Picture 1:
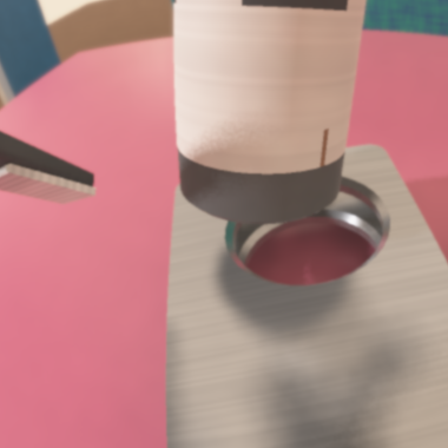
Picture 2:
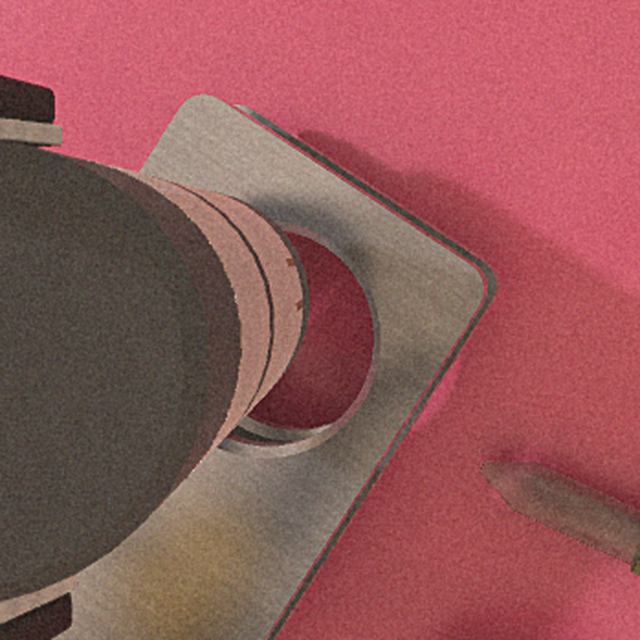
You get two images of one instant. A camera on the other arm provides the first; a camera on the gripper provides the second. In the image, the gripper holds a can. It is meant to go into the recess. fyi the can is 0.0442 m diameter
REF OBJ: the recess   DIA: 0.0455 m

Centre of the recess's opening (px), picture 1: (306, 221)
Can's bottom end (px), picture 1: (259, 186)
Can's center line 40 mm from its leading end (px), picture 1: (266, 43)
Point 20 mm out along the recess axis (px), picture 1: (299, 166)
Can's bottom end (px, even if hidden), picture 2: (193, 304)
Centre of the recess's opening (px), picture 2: (263, 339)
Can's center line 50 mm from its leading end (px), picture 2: (111, 327)
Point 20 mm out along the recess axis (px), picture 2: (219, 351)
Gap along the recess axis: 14 mm
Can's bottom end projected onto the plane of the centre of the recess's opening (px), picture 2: (225, 298)
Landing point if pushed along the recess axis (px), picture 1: (267, 223)
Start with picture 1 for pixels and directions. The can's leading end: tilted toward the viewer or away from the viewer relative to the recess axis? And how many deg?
Toward, 9°
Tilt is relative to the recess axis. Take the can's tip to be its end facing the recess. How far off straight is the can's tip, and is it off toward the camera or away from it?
9°, toward the camera
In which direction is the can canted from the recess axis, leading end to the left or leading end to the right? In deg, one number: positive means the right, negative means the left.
-12
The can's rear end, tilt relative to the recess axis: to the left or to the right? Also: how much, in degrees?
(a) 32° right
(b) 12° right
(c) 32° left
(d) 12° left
b
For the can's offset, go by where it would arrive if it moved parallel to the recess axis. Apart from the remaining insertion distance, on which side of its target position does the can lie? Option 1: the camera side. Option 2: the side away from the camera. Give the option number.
2
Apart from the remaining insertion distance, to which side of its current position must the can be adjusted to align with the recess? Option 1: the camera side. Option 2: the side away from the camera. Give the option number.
1
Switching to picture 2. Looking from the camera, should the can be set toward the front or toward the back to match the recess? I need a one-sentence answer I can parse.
It should be set toward the front.
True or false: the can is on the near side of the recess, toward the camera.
False
